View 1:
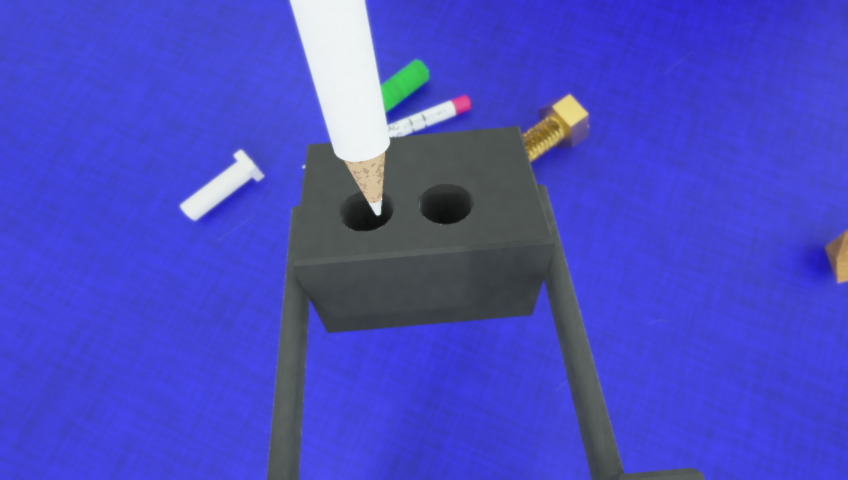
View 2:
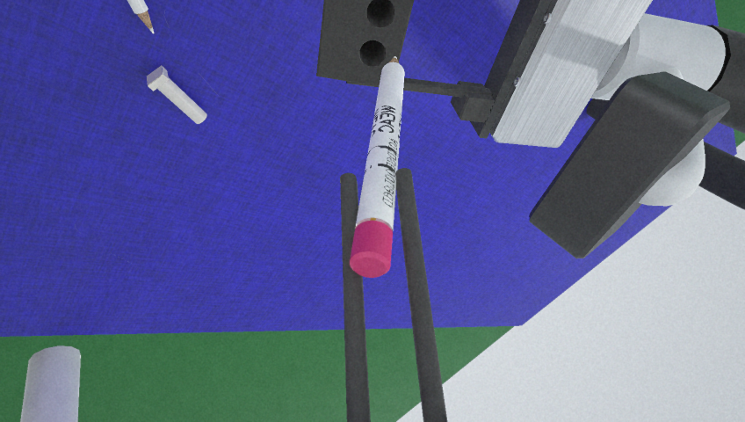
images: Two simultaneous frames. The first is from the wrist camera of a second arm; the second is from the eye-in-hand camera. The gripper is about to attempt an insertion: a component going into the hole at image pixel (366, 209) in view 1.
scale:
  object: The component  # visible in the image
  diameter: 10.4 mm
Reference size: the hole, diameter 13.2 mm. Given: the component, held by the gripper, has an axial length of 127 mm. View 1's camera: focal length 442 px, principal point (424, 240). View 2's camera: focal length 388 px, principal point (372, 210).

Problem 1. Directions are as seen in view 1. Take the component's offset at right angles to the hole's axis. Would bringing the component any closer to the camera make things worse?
Yes

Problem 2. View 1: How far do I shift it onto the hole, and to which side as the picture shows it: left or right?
2.4 mm to the left

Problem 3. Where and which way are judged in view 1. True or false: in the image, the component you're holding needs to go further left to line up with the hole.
True

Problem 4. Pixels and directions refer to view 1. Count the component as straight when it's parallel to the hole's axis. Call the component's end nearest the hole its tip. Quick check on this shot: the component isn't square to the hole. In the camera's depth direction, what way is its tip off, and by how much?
Toward the camera, 8°

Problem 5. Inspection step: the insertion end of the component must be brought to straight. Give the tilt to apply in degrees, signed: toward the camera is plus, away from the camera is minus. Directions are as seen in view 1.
-8°
